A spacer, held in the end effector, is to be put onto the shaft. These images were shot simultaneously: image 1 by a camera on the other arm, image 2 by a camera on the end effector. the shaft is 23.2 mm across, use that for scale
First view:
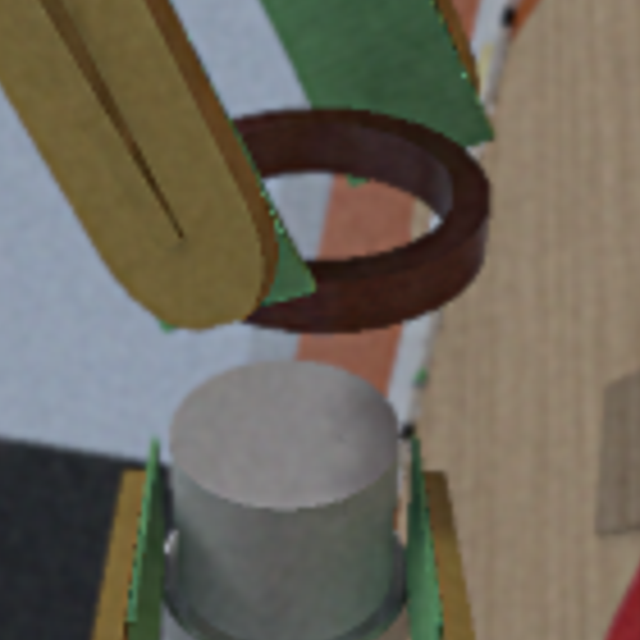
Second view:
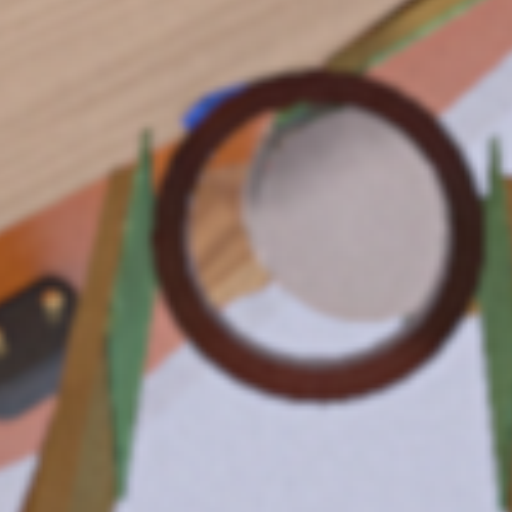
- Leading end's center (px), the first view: (319, 239)
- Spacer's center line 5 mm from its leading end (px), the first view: (320, 192)
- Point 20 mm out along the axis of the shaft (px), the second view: (372, 235)
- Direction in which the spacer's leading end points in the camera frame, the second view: [0.02, 0.01, 1.00]
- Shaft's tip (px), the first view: (285, 429)
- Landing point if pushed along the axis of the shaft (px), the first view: (316, 403)
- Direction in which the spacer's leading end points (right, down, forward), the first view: [0.00, 0.79, 0.61]
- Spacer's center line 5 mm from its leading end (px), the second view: (318, 235)
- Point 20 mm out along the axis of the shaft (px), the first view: (284, 261)
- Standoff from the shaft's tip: 20 mm
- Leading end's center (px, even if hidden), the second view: (317, 230)
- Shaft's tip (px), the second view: (363, 216)
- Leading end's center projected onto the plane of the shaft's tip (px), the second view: (314, 211)
